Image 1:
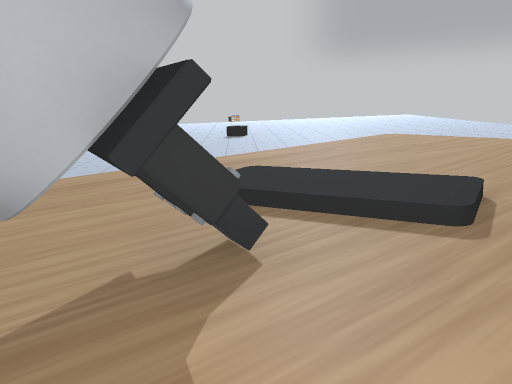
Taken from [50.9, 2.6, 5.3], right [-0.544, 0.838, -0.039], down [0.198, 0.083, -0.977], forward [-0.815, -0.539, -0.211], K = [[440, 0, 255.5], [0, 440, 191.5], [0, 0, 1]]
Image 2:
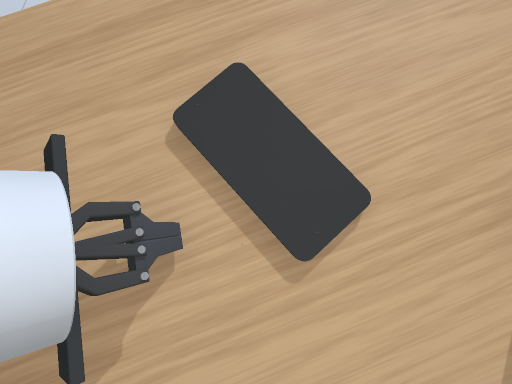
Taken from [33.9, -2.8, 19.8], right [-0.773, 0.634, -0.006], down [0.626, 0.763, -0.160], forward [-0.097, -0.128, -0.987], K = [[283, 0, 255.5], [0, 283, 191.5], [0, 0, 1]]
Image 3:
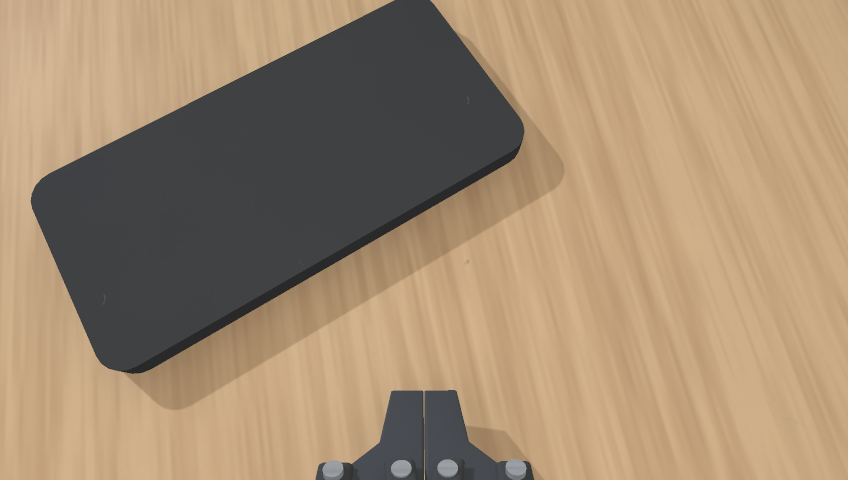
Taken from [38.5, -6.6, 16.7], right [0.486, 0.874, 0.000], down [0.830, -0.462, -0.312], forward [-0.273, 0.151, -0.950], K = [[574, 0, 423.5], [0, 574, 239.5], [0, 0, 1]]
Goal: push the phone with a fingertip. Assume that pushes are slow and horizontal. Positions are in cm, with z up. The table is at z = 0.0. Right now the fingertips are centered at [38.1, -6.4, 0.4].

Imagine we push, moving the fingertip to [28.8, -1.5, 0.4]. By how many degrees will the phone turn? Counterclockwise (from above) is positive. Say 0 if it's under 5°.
31
